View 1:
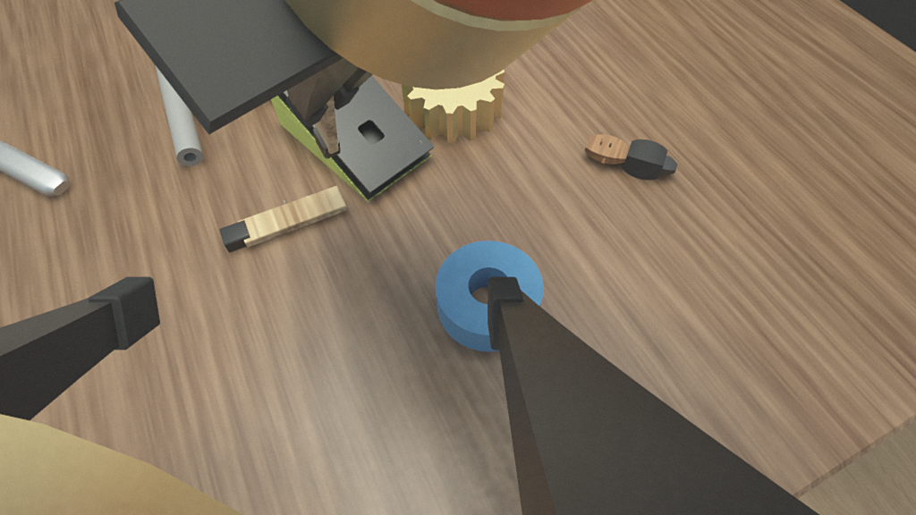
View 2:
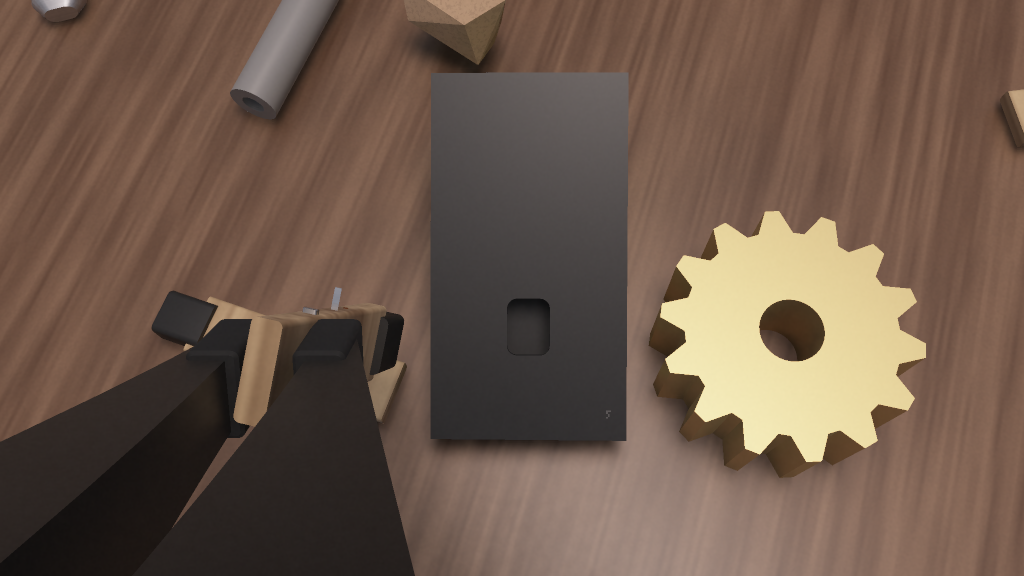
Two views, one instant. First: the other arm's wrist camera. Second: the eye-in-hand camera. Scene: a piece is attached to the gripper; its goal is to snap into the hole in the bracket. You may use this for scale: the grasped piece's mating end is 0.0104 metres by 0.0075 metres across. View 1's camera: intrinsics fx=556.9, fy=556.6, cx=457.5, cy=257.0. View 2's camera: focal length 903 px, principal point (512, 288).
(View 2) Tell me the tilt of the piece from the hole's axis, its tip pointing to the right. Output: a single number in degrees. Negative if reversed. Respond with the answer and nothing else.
6.2

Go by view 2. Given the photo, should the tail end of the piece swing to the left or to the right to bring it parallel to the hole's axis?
Right

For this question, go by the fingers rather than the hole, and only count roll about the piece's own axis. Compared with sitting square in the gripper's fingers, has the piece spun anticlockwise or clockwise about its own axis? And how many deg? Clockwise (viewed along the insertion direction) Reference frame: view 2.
Clockwise, 11.6°

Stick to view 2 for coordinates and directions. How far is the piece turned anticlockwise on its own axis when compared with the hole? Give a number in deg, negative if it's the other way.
-11.4

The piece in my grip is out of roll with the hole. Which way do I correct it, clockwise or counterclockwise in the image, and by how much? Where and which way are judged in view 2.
Counterclockwise, by 11.4°.

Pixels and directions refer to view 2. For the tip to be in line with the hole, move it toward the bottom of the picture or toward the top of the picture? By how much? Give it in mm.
Up, 1 mm

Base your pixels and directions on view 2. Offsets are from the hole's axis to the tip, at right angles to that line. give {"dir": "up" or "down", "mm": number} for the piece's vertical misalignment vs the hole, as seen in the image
{"dir": "down", "mm": 1}

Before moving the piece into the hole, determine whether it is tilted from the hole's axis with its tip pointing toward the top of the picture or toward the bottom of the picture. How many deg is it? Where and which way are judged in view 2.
Up, 0.1°
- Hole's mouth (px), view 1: (371, 132)
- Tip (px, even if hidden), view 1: (328, 146)
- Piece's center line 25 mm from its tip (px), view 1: (324, 121)
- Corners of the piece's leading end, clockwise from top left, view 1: (315, 140), (330, 133), (340, 152), (326, 159)
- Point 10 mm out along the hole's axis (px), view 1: (373, 121)
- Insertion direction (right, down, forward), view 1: [-0.24, 0.28, 0.93]
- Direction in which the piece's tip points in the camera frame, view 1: [-0.17, 0.21, 0.96]
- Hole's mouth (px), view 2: (528, 327)
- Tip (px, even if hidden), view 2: (382, 338)
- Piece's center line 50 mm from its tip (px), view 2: (278, 366)
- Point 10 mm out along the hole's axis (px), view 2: (527, 330)
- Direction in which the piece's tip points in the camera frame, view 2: [0.14, -0.02, 0.99]
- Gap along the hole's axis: 18 mm
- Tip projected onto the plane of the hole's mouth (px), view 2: (396, 331)
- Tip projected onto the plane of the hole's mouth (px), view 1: (327, 164)

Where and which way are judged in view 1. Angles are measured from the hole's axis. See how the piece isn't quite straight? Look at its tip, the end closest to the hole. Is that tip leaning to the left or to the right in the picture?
Right

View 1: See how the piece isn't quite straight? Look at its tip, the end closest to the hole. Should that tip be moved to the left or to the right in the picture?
Left
